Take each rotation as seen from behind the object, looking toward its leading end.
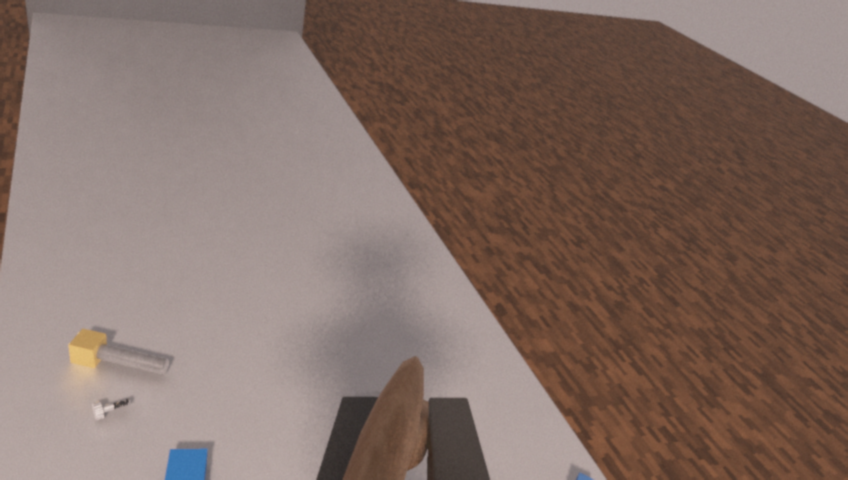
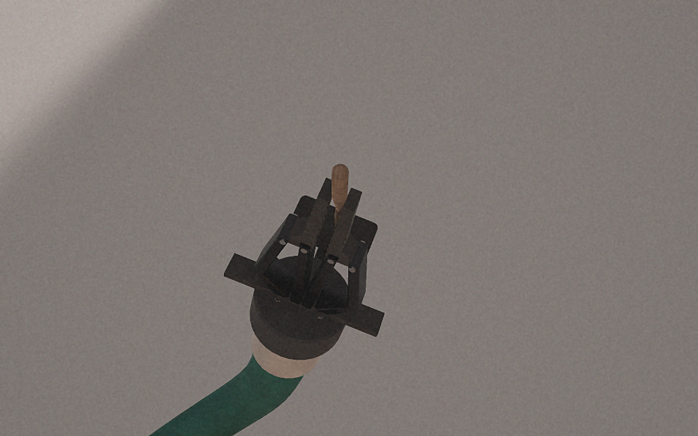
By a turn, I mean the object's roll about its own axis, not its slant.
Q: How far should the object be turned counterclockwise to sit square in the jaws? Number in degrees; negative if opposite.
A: 18
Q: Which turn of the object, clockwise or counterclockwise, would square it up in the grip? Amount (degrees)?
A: counterclockwise, 18 degrees
